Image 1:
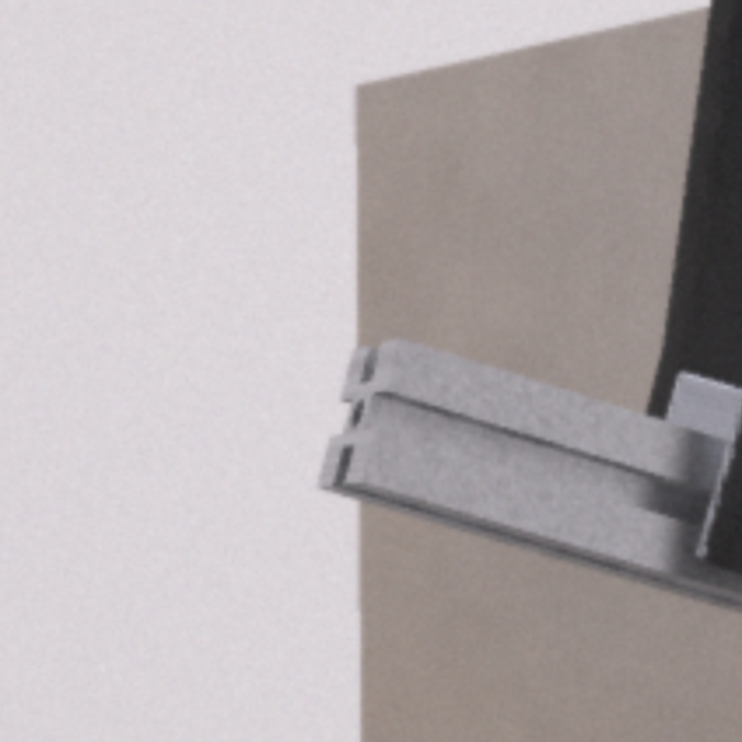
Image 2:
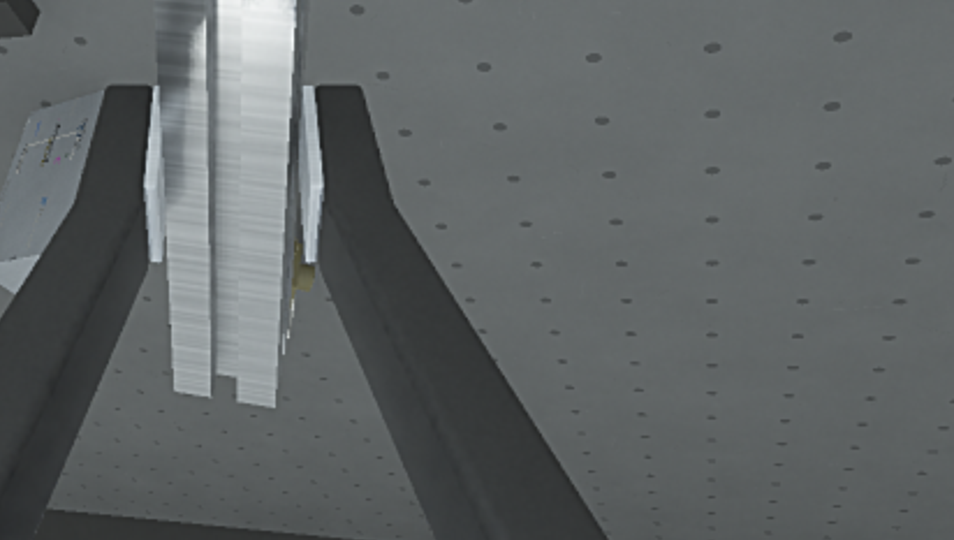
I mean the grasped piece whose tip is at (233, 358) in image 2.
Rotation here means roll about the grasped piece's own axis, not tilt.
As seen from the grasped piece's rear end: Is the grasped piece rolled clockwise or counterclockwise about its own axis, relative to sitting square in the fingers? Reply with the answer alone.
clockwise
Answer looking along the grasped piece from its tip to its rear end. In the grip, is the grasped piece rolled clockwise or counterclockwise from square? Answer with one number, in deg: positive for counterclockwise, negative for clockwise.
10
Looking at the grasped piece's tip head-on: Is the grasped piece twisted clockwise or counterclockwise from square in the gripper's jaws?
counterclockwise
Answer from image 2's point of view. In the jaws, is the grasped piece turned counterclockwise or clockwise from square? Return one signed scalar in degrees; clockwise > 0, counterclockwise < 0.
10
